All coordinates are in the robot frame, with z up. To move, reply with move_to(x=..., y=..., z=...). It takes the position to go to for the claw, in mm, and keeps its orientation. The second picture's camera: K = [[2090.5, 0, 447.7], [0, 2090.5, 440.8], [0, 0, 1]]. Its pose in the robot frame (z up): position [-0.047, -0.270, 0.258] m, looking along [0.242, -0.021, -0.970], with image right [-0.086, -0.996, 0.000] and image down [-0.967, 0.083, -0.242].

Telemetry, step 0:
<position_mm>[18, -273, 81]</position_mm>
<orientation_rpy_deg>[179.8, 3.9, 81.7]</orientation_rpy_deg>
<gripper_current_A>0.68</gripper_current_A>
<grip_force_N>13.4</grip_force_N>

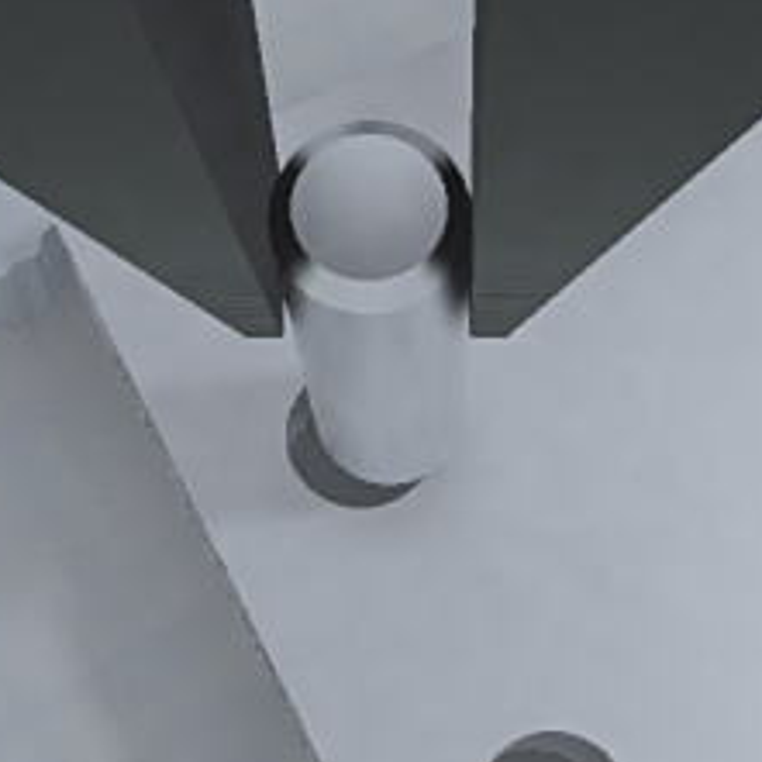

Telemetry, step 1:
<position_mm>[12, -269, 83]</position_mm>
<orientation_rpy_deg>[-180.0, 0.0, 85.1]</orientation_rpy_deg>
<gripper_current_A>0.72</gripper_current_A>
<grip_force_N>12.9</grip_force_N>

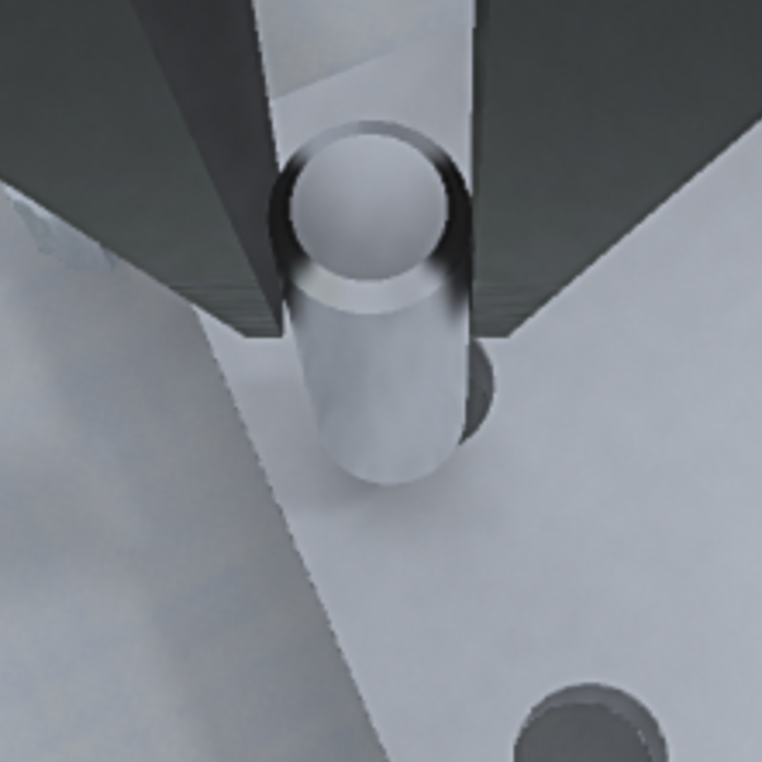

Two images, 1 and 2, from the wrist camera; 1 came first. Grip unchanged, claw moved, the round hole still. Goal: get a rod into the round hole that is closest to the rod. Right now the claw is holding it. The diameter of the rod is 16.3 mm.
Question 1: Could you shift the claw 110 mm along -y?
move_to(x=12, y=-379, z=83)
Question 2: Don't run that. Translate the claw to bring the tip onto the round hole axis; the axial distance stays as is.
move_to(x=18, y=-273, z=83)
